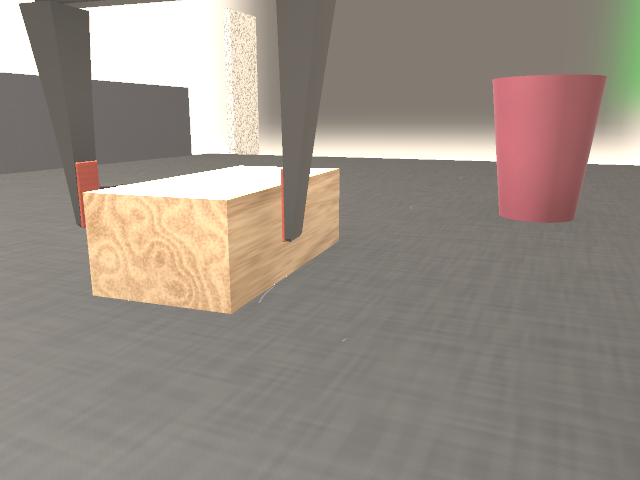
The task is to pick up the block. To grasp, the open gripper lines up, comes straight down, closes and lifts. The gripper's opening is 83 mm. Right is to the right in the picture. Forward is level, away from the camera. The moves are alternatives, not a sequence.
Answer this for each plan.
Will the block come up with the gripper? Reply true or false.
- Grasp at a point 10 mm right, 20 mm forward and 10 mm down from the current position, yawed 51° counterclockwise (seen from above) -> false
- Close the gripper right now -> true
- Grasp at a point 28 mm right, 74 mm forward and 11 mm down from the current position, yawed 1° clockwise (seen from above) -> true
